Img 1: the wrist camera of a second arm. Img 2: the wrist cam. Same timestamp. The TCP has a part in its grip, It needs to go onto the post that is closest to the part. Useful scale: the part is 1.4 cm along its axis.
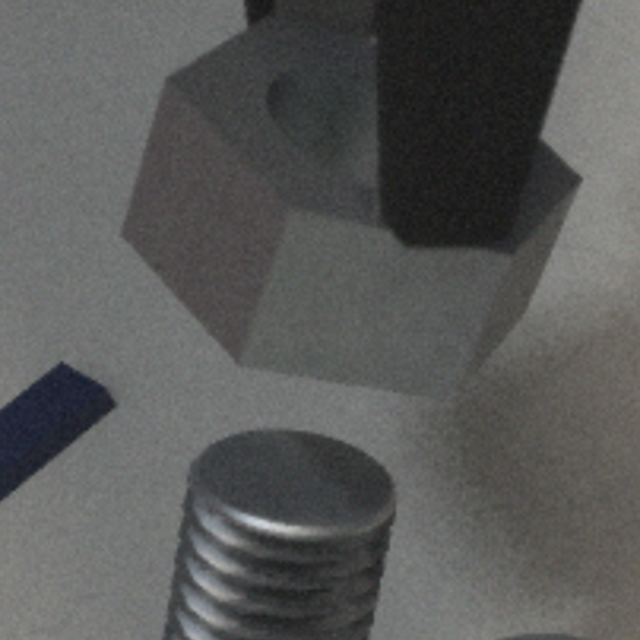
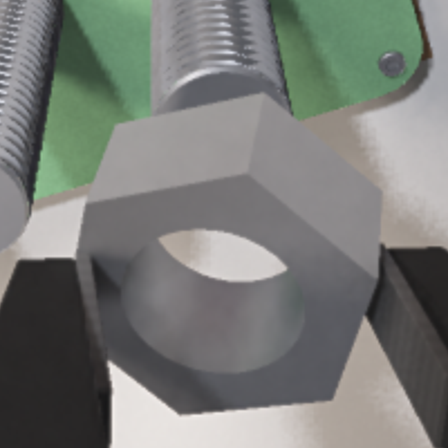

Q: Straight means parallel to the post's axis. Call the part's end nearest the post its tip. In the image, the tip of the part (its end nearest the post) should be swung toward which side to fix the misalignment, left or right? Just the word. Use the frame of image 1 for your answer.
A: right
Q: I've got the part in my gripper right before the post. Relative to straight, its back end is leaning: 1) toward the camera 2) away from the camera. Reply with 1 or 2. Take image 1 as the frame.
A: 1
